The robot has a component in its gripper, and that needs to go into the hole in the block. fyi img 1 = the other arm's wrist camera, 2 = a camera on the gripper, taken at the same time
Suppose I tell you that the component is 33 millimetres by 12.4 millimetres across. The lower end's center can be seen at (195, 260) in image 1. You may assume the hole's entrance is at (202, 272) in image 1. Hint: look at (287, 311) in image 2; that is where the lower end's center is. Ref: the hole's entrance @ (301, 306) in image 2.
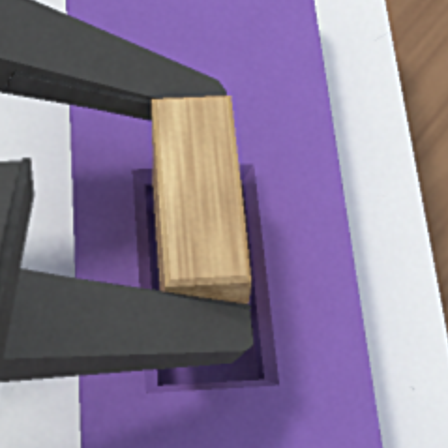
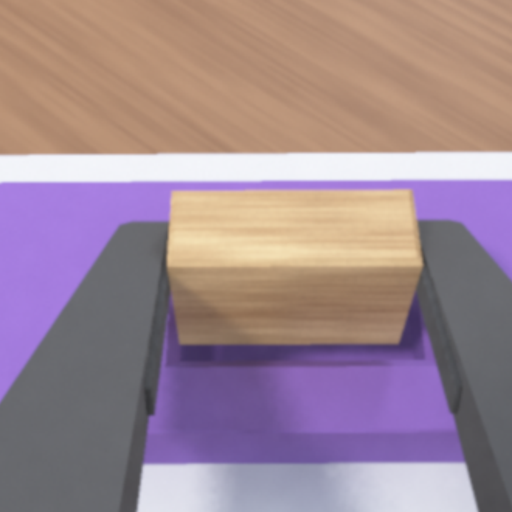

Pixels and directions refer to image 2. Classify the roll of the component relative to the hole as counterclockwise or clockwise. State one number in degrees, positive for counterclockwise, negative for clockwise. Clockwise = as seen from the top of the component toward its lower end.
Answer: 0
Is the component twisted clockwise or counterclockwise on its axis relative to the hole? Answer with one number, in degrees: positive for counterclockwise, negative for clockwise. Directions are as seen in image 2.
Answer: 0
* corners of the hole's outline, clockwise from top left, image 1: (144, 178), (243, 173), (265, 374), (157, 380)
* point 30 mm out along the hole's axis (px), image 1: (208, 172)
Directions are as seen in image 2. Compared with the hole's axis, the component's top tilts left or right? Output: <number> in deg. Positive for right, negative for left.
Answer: 0
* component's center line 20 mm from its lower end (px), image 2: (292, 238)
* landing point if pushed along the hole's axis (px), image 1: (195, 261)
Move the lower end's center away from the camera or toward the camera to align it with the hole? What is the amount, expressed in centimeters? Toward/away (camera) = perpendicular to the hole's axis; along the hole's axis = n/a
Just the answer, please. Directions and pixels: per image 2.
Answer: away, 0.12 cm
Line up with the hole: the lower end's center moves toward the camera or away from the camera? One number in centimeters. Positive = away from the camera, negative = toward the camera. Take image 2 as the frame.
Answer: +0.12
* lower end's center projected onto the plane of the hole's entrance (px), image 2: (287, 311)
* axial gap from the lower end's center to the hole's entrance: 0.02 cm
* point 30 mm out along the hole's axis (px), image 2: (312, 187)
